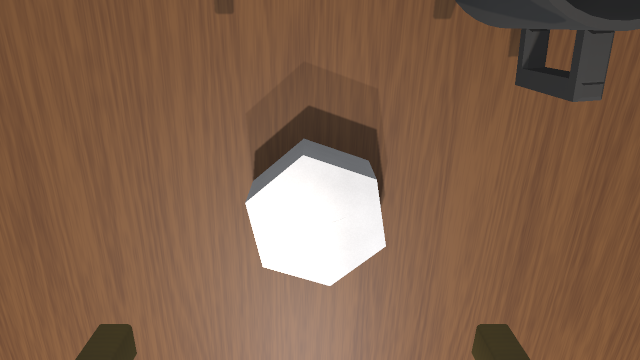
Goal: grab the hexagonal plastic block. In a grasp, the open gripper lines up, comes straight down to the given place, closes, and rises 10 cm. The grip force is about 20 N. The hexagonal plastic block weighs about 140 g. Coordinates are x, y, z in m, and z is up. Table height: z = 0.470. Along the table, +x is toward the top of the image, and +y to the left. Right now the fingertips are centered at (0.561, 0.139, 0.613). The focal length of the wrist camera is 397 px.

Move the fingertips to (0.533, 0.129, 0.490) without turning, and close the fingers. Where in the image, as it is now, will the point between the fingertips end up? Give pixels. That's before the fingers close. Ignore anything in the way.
(324, 224)

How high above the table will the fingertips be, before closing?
0.020 m

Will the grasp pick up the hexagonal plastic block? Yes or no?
Yes

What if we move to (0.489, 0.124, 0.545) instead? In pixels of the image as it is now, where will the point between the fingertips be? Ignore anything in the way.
(337, 351)

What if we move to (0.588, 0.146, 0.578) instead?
(285, 204)
